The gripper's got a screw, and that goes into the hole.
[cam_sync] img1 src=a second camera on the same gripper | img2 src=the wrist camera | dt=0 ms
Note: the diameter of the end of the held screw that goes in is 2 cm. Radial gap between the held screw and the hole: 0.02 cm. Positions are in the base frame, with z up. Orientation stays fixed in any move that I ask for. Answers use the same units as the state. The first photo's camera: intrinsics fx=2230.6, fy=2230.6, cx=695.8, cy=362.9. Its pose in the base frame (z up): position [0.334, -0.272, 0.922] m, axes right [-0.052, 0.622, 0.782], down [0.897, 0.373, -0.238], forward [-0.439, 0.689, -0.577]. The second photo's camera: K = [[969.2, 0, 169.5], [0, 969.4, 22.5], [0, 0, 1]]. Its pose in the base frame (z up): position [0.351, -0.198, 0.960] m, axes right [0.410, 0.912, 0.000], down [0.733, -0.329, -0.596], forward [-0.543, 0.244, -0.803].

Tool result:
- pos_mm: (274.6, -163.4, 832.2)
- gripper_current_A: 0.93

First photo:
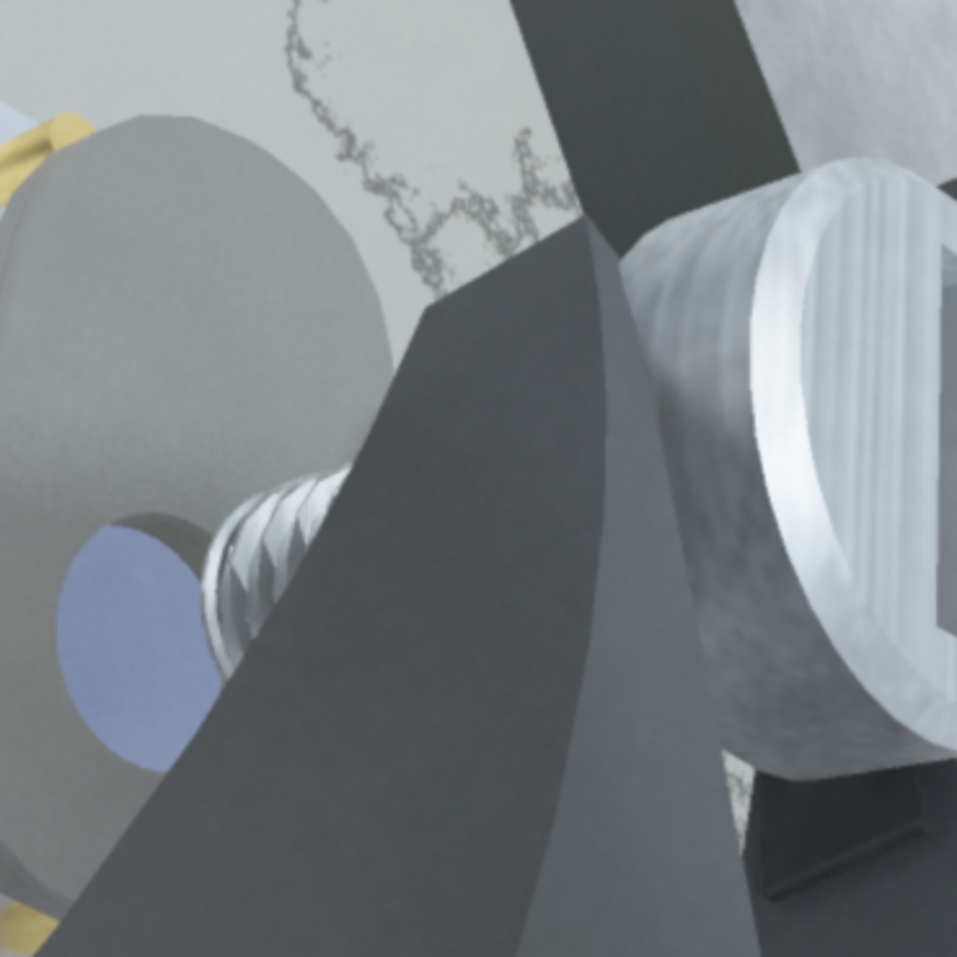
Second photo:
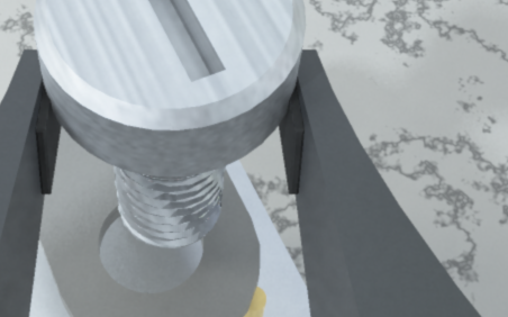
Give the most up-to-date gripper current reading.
0.93 A

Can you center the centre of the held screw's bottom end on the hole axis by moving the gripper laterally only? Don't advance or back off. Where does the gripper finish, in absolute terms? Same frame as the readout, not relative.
(277.0, -168.5, 832.2)

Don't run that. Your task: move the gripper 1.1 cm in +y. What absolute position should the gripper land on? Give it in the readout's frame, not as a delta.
(274.6, -152.4, 832.2)
